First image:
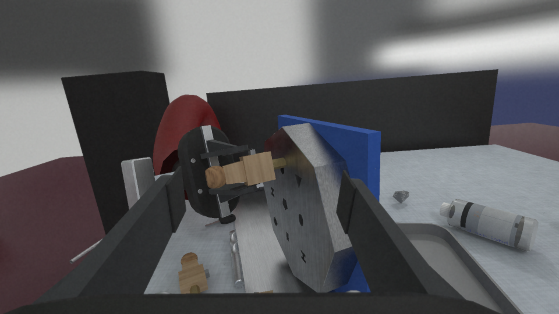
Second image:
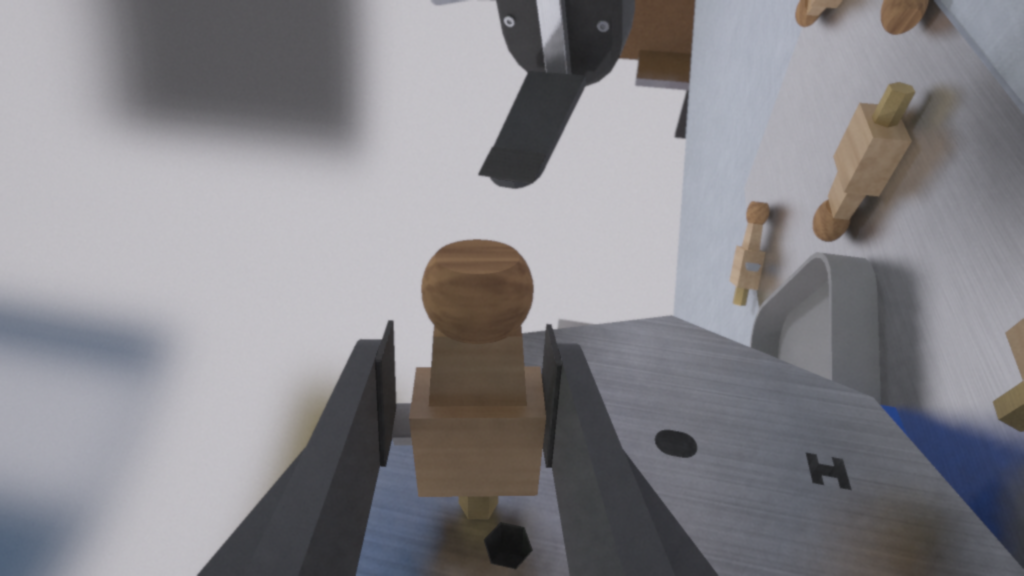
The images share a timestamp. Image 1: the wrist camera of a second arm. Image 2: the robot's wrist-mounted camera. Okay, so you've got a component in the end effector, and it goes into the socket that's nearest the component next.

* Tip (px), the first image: (284, 162)
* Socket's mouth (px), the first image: (282, 169)
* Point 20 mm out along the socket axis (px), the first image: (263, 172)
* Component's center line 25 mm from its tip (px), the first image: (260, 167)
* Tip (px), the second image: (478, 504)
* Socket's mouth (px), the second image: (508, 544)
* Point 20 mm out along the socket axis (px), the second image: (509, 499)
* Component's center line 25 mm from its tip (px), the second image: (478, 441)
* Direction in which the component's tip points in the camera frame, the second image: [-0.03, 0.79, 0.61]
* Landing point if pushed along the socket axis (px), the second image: (478, 504)
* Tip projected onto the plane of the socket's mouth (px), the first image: (284, 162)
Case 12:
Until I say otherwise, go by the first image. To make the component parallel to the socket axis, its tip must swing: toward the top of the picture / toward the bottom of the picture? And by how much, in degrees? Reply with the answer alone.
Down, 1°
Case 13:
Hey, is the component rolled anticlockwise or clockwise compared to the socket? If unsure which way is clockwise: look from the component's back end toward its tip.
Anticlockwise
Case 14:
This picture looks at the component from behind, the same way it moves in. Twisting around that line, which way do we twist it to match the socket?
Clockwise.
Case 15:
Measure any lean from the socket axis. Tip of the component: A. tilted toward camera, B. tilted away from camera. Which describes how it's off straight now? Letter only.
B
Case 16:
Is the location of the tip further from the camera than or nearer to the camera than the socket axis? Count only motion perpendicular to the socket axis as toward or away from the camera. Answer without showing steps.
Nearer
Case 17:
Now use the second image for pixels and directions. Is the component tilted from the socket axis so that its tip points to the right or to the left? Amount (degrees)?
Left, 1°
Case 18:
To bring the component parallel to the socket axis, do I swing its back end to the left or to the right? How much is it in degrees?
Left, 1°
